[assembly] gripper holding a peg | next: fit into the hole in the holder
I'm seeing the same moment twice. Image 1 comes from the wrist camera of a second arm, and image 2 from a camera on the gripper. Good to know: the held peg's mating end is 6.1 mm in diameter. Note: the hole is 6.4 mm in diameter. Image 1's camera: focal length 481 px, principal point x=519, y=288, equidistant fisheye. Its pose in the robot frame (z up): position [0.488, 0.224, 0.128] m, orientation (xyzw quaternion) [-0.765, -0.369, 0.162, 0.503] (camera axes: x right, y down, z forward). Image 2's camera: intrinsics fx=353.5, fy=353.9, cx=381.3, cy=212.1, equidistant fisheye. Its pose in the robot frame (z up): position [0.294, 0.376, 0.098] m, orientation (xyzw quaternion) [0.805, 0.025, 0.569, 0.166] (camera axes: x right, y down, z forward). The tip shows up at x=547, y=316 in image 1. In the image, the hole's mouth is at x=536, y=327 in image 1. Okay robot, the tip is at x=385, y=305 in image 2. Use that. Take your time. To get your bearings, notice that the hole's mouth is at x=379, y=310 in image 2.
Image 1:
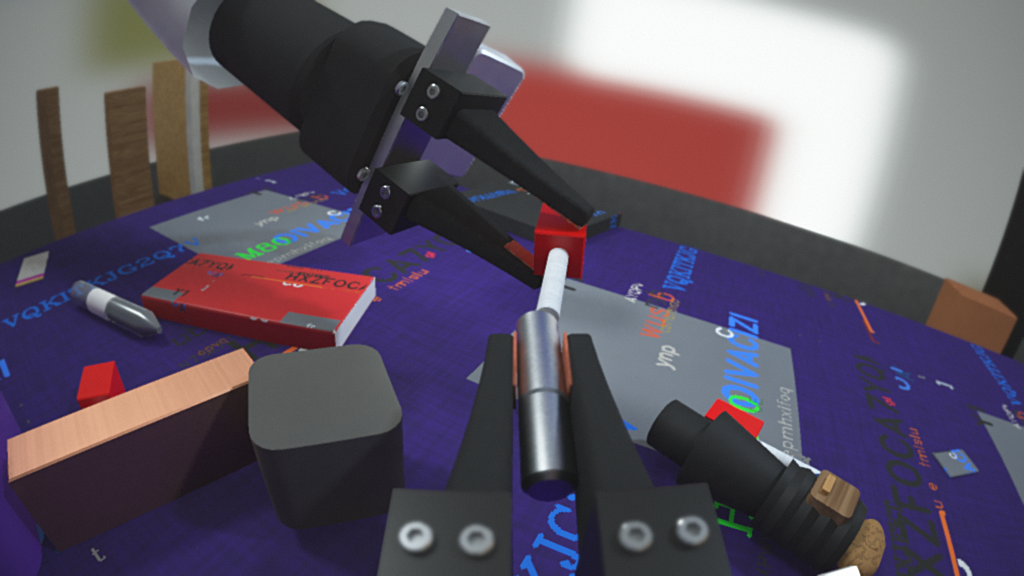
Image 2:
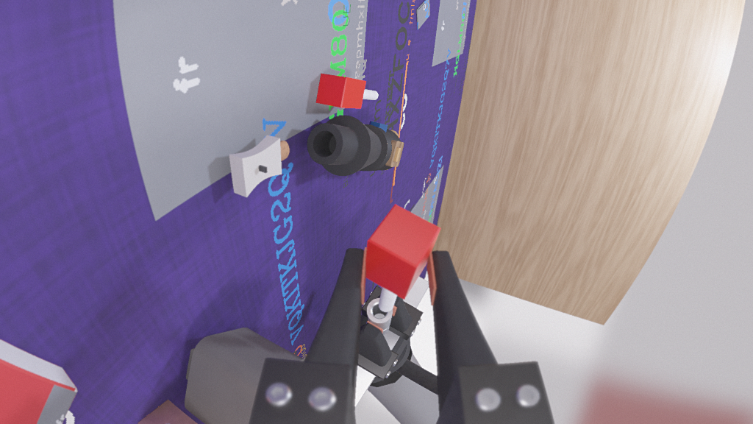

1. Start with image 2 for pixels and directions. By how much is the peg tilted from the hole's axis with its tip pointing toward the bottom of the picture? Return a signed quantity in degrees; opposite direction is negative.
10
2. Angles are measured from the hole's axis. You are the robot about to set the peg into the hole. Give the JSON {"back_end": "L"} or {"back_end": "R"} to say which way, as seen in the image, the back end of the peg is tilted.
{"back_end": "R"}
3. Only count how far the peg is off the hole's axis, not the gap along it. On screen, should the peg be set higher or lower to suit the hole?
lower
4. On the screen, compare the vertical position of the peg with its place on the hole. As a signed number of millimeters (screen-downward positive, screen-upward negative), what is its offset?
-1.8 mm
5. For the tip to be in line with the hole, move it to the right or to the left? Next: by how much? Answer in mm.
Left, 2.5 mm
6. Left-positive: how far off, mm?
-2.5 mm
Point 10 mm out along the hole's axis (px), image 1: x=534, y=303
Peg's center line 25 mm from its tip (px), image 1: x=556, y=266
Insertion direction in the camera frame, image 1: [0.03, 0.57, -0.82]
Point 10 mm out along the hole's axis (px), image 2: x=379, y=305
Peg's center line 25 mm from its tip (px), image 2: x=393, y=278
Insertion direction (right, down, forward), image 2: [-0.01, 0.45, 0.89]
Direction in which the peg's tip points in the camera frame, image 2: [-0.09, 0.59, 0.80]
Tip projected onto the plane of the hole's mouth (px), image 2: x=385, y=306
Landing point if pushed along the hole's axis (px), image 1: x=548, y=323
